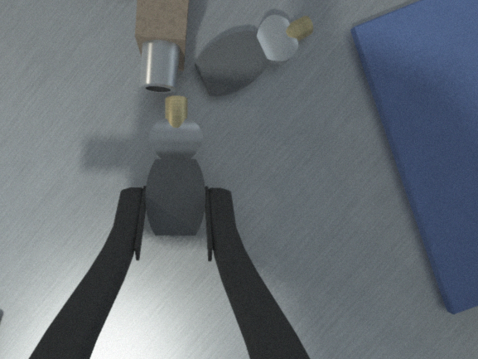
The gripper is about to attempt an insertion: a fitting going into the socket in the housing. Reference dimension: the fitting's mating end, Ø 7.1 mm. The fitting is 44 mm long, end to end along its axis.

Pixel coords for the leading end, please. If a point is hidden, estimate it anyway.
(176, 98)
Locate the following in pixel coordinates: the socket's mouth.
(158, 89)
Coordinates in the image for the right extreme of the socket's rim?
(170, 90)
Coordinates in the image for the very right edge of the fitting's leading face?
(187, 98)
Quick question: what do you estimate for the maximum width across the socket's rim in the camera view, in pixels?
25 px
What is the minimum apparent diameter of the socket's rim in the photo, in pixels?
6 px
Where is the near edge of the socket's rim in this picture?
(157, 86)
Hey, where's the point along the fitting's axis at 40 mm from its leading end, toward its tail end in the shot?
(175, 223)
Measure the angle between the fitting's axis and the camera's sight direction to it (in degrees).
76°
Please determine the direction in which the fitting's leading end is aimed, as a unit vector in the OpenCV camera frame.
[0.01, -1.00, -0.02]
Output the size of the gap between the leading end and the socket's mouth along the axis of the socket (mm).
2.4 mm
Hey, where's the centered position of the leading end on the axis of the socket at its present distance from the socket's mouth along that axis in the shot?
(157, 96)
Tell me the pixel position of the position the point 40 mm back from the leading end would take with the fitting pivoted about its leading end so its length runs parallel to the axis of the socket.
(166, 222)
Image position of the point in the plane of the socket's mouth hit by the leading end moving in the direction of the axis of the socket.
(177, 90)
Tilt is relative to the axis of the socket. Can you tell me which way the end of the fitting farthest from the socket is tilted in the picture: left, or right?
Right
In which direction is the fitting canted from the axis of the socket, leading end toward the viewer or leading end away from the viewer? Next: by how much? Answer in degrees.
Away, 3°
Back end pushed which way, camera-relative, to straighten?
Away from the camera.
